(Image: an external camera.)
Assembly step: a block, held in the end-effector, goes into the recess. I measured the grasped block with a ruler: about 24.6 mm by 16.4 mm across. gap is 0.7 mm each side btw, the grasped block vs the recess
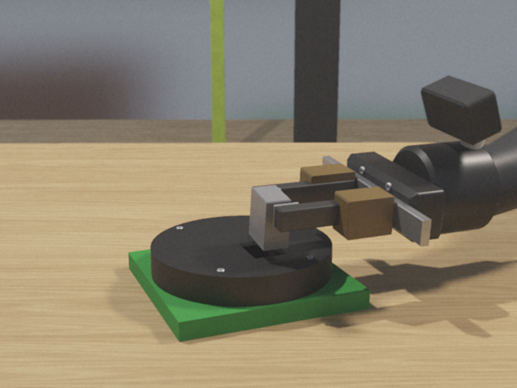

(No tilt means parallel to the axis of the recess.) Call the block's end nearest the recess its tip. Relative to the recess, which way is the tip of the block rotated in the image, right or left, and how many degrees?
Left, 3 degrees

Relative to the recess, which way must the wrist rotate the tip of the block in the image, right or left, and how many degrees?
Right, 3 degrees

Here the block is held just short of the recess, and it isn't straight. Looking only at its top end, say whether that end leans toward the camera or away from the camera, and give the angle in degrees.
Toward the camera, 7°

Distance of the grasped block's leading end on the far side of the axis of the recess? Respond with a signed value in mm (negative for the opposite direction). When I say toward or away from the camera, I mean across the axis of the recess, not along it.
-10.4

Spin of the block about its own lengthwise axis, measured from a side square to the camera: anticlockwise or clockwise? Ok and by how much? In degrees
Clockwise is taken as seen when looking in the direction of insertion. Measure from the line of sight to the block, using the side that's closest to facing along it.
anticlockwise, 24 degrees

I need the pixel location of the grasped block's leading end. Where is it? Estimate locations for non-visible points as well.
(268, 241)

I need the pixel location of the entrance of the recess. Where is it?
(262, 248)

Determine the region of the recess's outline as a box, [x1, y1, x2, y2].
[241, 240, 283, 257]

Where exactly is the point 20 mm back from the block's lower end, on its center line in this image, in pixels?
(270, 212)

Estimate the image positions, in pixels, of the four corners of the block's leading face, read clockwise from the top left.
(250, 234), (272, 232), (286, 248), (263, 251)

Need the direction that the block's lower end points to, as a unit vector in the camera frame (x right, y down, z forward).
[-0.05, 0.92, 0.39]

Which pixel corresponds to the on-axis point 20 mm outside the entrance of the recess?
(262, 218)

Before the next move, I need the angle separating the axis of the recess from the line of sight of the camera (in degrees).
70 degrees

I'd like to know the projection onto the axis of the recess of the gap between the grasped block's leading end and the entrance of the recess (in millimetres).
8.6 mm

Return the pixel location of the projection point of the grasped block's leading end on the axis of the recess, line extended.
(262, 235)

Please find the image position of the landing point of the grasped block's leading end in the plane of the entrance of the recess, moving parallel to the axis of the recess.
(268, 254)
